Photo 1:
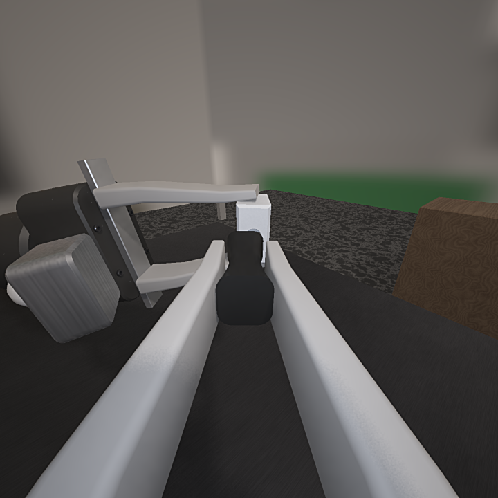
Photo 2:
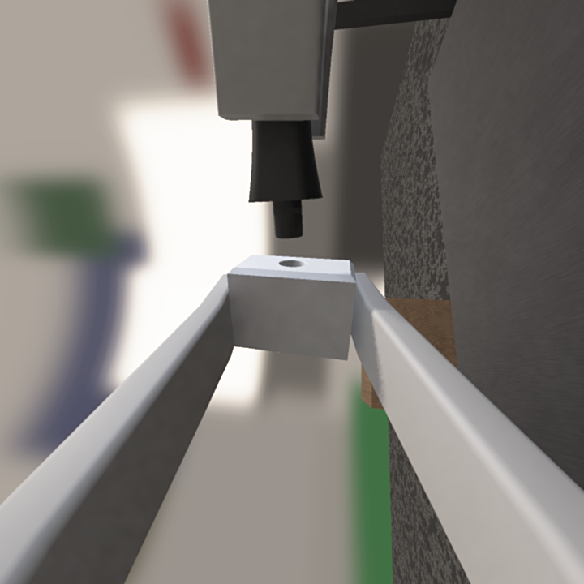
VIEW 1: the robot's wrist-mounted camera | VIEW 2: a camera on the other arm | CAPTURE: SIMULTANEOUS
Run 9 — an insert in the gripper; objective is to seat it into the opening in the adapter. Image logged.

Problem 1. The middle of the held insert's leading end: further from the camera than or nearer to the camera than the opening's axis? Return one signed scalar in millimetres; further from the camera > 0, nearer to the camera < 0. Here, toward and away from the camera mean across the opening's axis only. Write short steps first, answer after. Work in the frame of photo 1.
Photo 1: tip at (245, 242), opening at (253, 235)
Photo 2: tip at (289, 236), opening at (292, 263)
Let g be the gap along the axis, d the offset away from photo 1's camera, and s the offset to the right in photo 1
s ≈ -4.9 mm
In photo 1 it looks 3.1 mm out along the axis: 0.4 g + 0.92 d + 0.04 s = 3.1
In photo 2 it looks 7.7 mm out along the axis: 0.96 g - 0.03 d + 0.26 s = 7.7
Solving: g = 9.3 mm, d = -0.5 mm
Answer: -0.5

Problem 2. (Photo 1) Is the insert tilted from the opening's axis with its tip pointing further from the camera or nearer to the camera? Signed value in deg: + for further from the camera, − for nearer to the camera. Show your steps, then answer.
If it were straight, the insert would be seen about 25° from end-on
It's seen about 21° from end-on
Its back end leans 25 - 21 = 4° nearer to the camera, so its tip points further from the camera
Answer: 4
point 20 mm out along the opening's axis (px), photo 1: (254, 251)
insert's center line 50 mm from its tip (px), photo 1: (244, 294)
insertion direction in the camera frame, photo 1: [-0.01, -0.45, 0.89]
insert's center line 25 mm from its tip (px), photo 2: (283, 137)
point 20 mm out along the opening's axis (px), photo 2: (293, 197)
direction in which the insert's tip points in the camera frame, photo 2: [0.06, 0.93, 0.36]
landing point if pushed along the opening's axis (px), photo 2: (288, 267)
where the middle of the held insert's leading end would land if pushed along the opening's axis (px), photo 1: (245, 235)

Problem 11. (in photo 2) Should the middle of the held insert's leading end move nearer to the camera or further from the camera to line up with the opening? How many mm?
further, 4.8 mm
